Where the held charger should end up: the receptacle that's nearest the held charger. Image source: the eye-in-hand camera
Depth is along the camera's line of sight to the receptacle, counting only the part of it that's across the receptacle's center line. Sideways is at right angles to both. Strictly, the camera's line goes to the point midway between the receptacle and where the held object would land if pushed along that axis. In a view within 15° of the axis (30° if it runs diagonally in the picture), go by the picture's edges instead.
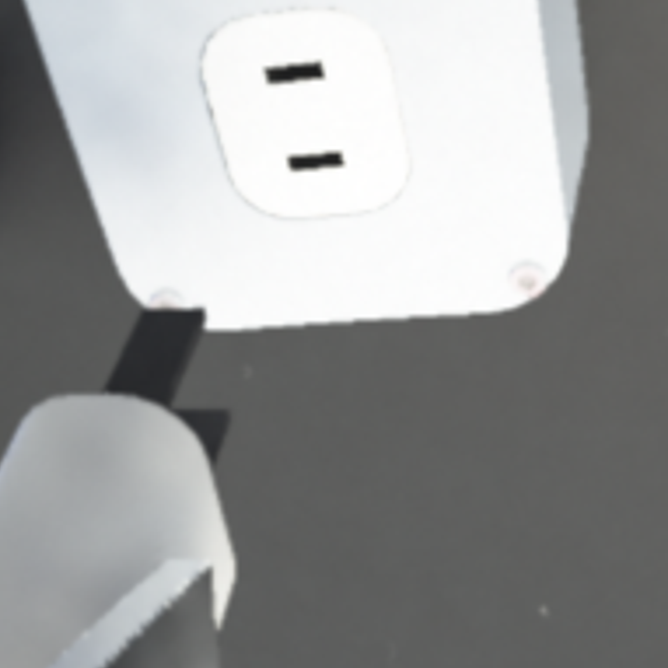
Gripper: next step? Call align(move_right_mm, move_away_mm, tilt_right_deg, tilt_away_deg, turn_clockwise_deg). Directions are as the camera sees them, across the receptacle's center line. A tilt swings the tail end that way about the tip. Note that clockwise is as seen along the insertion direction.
align(0.1, 0.2, 0, 0, -6)
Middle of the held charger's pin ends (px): (189, 362)
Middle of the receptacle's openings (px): (305, 118)
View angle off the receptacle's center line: 33°
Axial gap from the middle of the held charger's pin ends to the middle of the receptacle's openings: 48.2 mm
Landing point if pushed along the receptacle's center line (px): (304, 116)
